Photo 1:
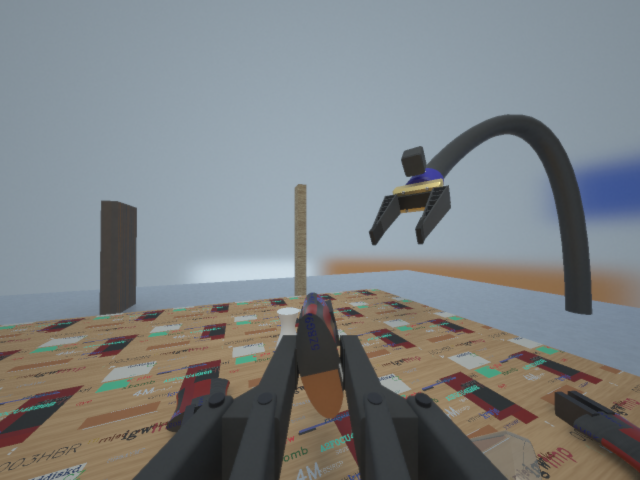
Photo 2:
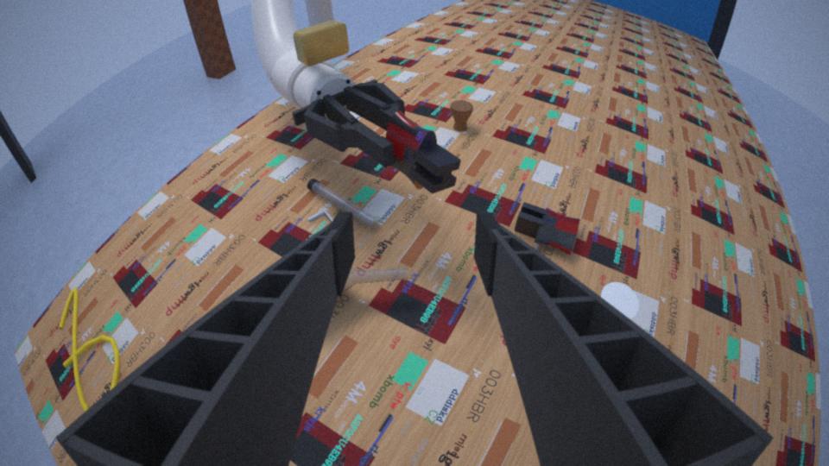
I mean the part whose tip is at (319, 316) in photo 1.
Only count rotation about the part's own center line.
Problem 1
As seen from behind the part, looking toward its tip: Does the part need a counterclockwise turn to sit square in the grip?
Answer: no

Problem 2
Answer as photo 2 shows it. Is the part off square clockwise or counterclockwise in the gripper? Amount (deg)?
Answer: 13 degrees clockwise

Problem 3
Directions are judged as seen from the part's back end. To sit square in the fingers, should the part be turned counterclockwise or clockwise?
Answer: clockwise

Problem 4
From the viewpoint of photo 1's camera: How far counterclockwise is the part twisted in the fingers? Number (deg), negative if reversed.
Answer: 13
